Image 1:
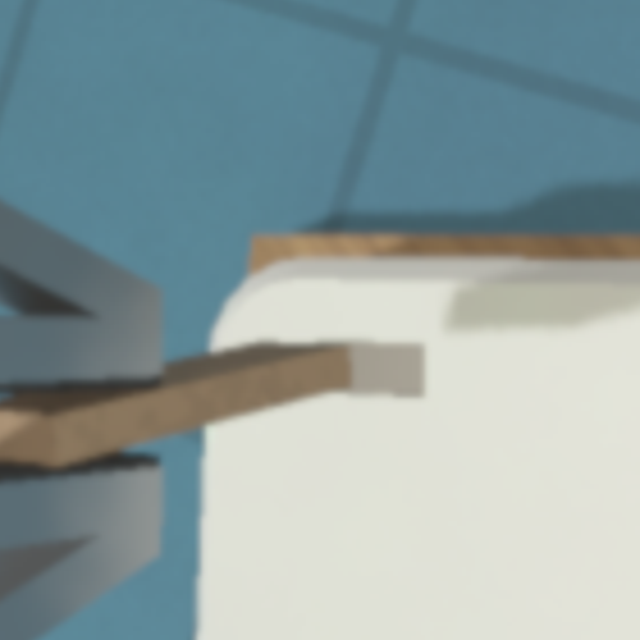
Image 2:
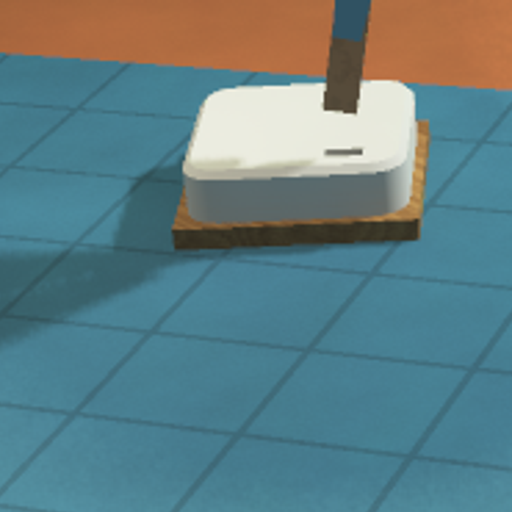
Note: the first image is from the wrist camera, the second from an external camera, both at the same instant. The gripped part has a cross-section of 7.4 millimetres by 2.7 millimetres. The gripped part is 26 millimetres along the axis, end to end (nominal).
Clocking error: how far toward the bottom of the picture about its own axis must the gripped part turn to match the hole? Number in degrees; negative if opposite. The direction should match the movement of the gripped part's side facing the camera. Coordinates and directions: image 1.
1

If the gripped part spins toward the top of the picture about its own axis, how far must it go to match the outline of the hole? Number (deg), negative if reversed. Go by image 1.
-1

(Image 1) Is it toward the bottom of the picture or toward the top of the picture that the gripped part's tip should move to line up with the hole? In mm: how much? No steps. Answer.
down, 0.2 mm

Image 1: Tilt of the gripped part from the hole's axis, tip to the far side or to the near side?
near side

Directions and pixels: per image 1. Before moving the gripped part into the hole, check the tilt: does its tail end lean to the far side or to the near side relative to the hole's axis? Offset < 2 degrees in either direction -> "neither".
far side

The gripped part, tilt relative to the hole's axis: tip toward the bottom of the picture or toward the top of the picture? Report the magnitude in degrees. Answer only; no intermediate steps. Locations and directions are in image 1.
up, 10 degrees

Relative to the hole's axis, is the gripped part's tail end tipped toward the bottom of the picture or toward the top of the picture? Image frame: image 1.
down
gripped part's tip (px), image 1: [304, 363]
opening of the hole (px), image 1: [368, 368]
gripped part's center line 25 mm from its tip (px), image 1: [22, 432]
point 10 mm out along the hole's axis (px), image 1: [301, 365]
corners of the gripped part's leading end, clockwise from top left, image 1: [258, 340], [349, 344], [352, 387], [261, 381]
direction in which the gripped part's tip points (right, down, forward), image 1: [0.68, -0.09, 0.73]
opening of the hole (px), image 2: [343, 152]
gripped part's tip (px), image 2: [339, 110]
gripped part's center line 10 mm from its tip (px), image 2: [345, 63]
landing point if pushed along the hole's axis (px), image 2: [343, 152]
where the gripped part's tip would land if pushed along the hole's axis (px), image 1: [368, 366]
